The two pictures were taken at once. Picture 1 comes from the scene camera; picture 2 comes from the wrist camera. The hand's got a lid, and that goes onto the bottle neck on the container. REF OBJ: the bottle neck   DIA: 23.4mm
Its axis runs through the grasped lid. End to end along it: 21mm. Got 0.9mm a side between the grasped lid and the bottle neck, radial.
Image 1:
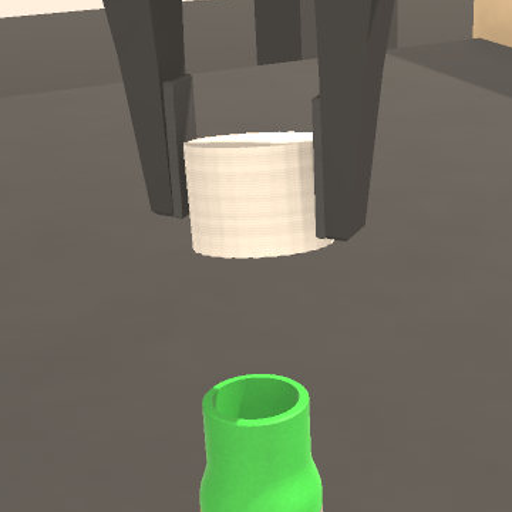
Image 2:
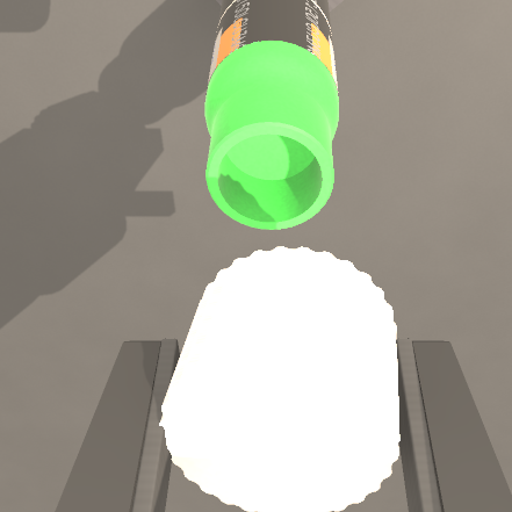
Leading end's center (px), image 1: [264, 243]
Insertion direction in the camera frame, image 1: [-0.02, 0.90, 0.43]
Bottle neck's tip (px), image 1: [255, 397]
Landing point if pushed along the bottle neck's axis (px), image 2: [293, 183]
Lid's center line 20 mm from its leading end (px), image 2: [279, 433]
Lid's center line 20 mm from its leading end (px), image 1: [256, 145]
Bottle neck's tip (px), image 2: [270, 180]
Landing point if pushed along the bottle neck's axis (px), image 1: [272, 402]
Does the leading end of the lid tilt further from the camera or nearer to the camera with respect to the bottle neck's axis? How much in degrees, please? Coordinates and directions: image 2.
Further, 8.6°
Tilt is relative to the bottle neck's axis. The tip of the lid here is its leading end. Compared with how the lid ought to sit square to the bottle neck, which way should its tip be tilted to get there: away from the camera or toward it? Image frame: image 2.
Toward it
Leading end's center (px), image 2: [295, 332]
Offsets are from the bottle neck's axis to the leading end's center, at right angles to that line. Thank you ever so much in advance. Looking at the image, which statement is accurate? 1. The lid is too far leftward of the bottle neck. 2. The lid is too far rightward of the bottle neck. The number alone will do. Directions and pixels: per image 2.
2
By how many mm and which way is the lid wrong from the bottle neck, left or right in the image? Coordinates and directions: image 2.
4.3 mm right
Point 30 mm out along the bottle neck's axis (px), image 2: [266, 294]
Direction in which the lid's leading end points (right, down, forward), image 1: [0.04, 0.96, 0.26]
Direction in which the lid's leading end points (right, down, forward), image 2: [0.11, -0.58, 0.81]
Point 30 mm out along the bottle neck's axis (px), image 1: [248, 272]
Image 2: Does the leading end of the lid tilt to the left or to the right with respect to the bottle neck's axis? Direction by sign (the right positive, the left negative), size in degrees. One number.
6.4
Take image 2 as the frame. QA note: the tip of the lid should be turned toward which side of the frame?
Left
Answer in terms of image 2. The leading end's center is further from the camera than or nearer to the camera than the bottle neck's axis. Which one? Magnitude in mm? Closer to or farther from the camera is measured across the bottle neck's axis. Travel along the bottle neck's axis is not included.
Further, 0.5 mm
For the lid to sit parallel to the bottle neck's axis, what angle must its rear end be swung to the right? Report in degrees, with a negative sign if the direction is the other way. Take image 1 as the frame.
1.5
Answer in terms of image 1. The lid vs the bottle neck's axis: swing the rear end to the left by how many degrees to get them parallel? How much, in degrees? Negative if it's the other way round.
-1.5
